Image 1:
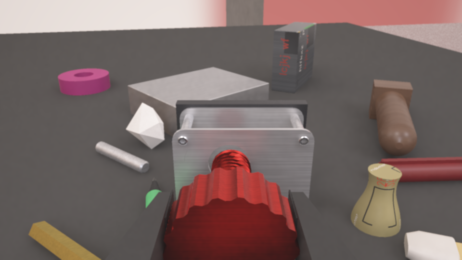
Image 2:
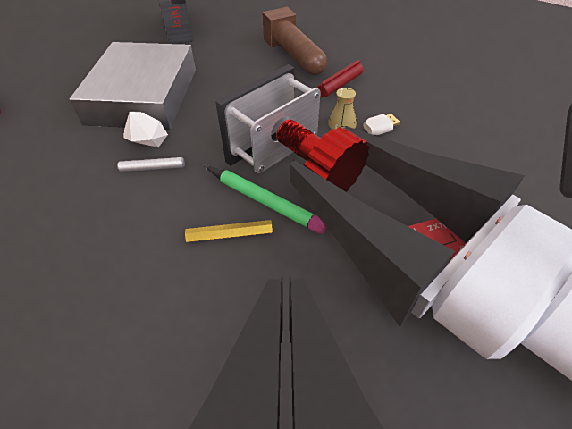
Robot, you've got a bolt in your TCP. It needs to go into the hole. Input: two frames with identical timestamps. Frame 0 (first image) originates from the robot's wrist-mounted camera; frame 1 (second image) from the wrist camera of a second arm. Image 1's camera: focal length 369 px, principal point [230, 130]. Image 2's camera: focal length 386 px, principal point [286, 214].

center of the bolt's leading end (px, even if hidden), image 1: [231, 166]
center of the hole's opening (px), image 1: [229, 163]
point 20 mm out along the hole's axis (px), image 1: [228, 184]
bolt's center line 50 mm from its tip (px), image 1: [231, 232]
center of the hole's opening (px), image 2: [281, 129]
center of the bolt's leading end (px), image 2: [285, 130]
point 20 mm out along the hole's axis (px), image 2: [299, 141]
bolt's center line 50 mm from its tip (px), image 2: [334, 163]
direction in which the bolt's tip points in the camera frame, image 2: [-0.69, -0.56, 0.46]
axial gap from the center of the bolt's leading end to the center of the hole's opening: 3 mm
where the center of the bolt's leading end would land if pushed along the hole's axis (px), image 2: [282, 128]
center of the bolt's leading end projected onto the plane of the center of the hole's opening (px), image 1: [231, 163]
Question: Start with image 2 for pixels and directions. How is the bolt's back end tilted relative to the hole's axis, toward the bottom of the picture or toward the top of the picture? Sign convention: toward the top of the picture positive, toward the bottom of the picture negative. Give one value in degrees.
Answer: 0
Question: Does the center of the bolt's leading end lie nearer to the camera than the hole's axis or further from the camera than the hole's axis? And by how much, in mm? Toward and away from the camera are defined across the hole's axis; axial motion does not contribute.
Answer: 0 mm
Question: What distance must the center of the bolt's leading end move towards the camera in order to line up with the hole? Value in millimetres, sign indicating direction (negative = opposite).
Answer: 0
